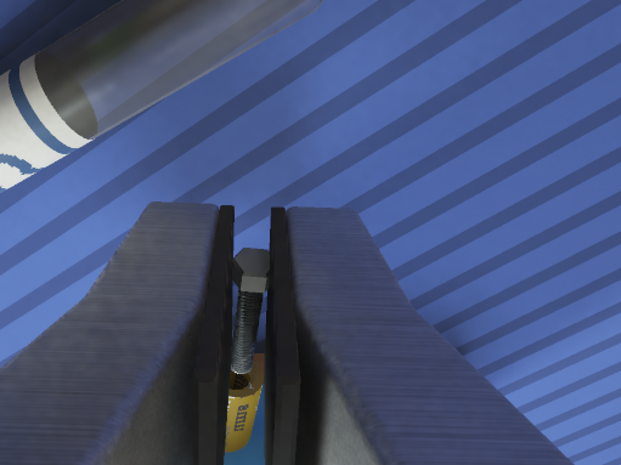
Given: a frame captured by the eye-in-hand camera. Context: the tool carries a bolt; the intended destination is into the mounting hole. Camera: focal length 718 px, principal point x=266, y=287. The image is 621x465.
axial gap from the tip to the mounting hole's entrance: 6.5 mm
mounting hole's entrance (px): x=235, y=375
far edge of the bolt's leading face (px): x=242, y=356
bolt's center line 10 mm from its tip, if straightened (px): x=252, y=308
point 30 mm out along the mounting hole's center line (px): x=270, y=195
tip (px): x=240, y=365
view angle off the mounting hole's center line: 44 degrees
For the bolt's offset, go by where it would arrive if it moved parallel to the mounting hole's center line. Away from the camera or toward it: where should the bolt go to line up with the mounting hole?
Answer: Away from it
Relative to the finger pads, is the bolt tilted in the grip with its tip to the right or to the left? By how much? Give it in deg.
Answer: 4 degrees left
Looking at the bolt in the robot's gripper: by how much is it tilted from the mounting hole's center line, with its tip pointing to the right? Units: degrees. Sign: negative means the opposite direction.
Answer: 2
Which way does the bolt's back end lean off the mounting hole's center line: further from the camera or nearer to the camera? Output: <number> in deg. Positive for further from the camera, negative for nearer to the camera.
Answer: -5
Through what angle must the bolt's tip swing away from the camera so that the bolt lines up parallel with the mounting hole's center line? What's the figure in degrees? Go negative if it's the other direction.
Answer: -5
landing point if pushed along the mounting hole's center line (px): x=234, y=398
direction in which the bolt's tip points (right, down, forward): [-0.11, 0.71, 0.70]
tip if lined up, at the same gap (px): x=241, y=342
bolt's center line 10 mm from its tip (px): x=248, y=313
